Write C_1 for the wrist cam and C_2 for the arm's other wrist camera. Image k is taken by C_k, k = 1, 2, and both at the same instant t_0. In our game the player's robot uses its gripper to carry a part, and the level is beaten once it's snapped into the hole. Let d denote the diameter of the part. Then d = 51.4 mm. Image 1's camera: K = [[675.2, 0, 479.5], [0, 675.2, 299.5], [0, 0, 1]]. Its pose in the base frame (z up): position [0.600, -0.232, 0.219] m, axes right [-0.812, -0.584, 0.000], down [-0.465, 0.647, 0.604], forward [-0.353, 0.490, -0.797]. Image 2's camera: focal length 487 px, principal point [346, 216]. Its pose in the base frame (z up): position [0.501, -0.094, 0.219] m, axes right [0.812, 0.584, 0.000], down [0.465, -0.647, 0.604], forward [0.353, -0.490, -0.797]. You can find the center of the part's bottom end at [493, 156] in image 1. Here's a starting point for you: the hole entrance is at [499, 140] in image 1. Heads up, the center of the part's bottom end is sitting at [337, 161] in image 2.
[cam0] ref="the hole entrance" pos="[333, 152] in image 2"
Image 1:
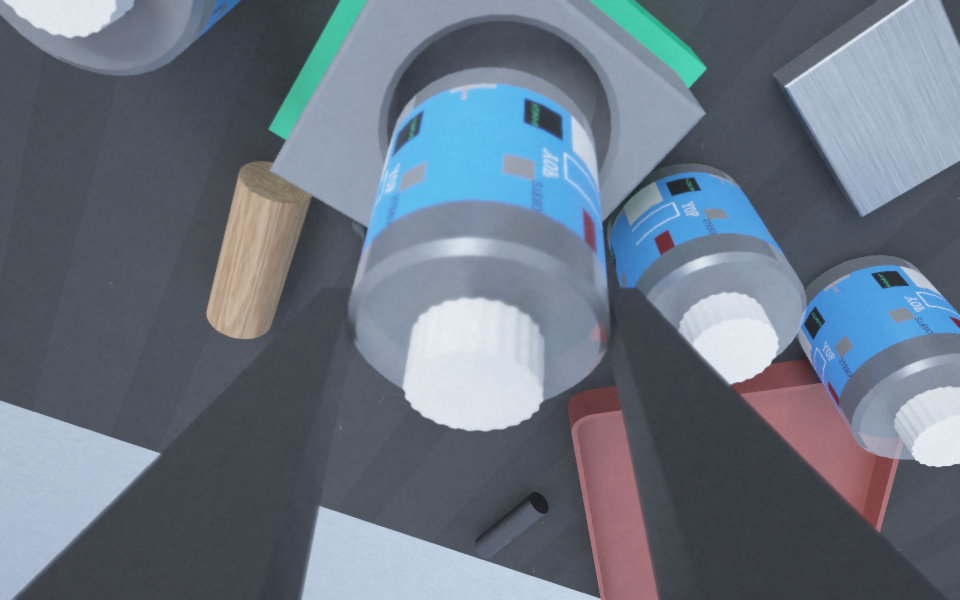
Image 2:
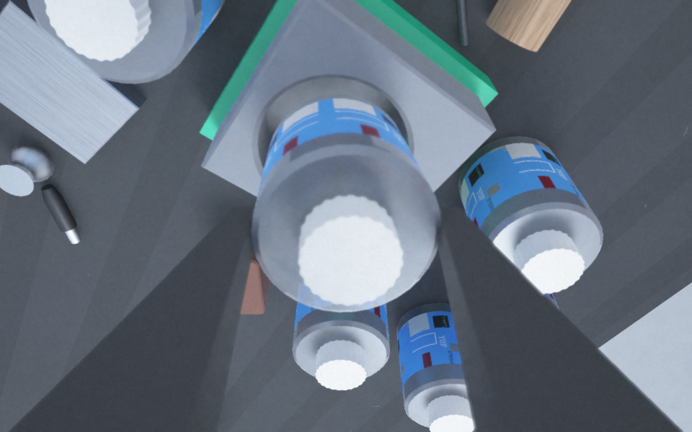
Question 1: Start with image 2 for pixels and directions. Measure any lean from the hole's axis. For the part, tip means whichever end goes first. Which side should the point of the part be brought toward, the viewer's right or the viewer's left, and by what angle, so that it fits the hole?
The viewer's right, 3°
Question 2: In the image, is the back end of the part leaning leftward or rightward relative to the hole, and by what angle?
Rightward, 3°
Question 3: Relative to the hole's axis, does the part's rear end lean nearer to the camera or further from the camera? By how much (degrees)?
nearer, 11°
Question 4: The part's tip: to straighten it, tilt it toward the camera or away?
Toward, by 11°.
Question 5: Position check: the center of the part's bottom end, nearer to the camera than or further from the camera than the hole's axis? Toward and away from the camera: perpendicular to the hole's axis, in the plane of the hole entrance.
nearer
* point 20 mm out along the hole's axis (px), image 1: [500, 175]
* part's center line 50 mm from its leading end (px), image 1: [480, 302]
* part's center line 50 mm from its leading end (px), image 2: [345, 221]
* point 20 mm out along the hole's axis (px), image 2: [332, 180]
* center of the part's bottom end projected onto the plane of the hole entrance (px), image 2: [337, 150]
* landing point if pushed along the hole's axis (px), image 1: [492, 143]
